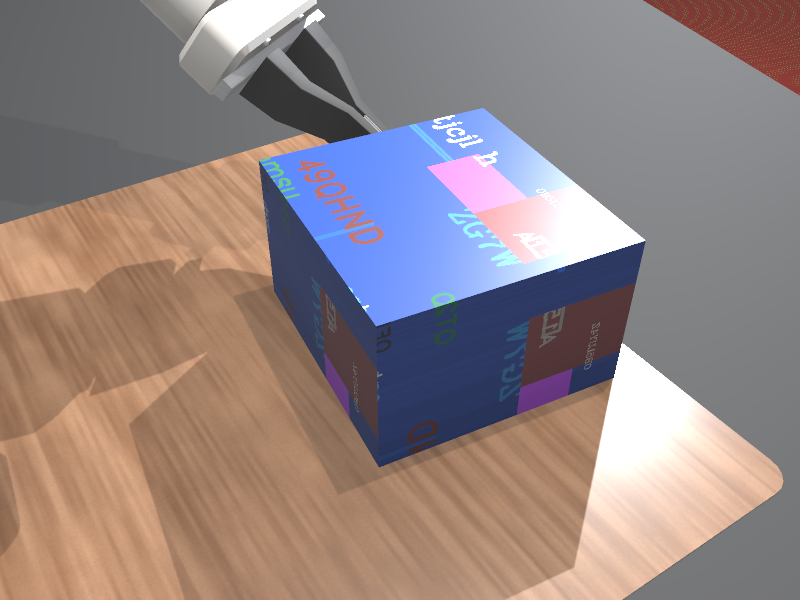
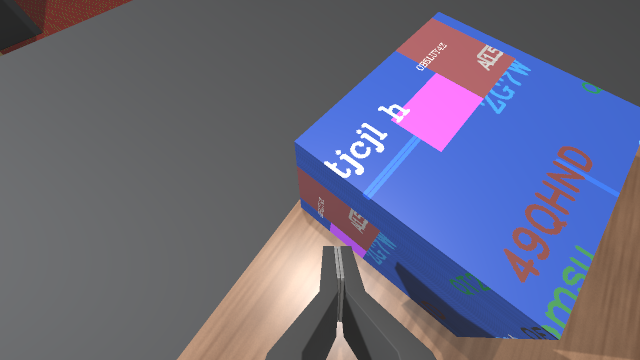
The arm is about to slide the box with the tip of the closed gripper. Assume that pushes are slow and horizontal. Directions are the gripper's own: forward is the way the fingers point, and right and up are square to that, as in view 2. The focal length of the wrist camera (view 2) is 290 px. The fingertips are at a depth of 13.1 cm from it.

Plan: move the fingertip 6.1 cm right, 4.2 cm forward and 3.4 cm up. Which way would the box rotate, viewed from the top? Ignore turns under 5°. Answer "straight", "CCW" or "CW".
straight

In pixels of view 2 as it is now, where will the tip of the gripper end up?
[446, 164]

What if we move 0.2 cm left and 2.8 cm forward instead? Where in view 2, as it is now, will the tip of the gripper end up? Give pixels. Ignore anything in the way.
[329, 232]

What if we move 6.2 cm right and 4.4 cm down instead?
[452, 335]

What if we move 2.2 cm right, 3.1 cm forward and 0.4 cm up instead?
[373, 223]

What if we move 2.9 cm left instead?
[273, 266]

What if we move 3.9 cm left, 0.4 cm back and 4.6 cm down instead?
[255, 346]

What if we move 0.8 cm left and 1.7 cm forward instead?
[318, 244]
